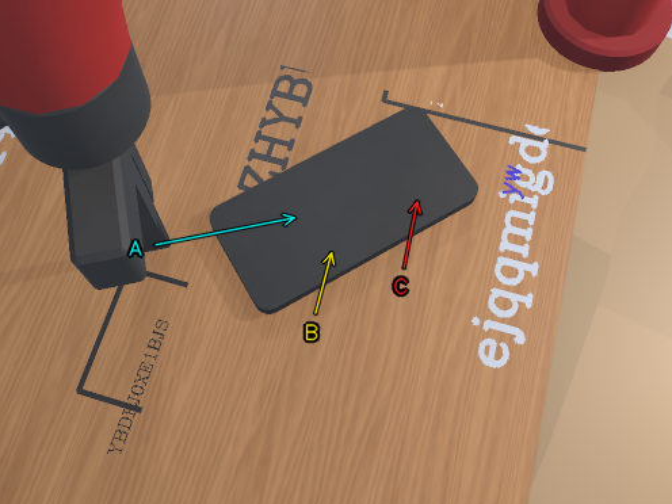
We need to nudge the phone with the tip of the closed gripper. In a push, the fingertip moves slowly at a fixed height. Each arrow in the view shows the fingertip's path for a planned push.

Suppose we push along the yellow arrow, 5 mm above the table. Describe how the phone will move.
It slides, and turns clockwise by about 10° (seen from above).
